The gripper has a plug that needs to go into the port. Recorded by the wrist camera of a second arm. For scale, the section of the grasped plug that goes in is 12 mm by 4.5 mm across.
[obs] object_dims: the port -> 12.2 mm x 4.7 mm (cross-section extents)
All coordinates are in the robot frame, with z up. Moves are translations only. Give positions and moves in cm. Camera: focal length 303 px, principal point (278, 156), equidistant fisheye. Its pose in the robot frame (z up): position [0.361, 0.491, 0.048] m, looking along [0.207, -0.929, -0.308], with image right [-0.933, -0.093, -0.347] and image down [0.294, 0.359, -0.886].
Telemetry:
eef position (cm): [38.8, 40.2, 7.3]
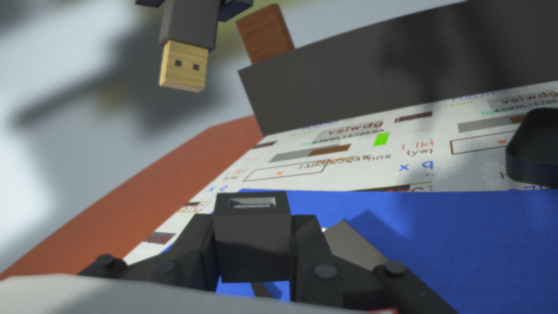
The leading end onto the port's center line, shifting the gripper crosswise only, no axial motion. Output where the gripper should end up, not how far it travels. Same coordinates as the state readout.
[36.9, 41.0, 6.6]

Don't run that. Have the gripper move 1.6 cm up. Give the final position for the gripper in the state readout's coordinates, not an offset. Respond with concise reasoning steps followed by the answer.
Now at [38.8, 40.2, 7.3]
Move by [0.0, 0.0, 1.6]
x: 38.8 + 0.0 = 38.8
y: 40.2 + 0.0 = 40.2
z: 7.3 + 1.6 = 8.9
So: [38.8, 40.2, 8.9]
